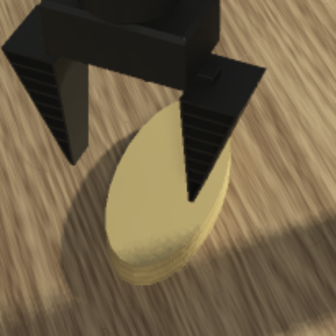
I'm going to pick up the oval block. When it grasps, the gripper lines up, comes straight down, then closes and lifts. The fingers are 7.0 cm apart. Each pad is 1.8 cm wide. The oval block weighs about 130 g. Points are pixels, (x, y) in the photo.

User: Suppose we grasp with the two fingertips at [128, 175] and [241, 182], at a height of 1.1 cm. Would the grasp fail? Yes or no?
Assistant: Yes
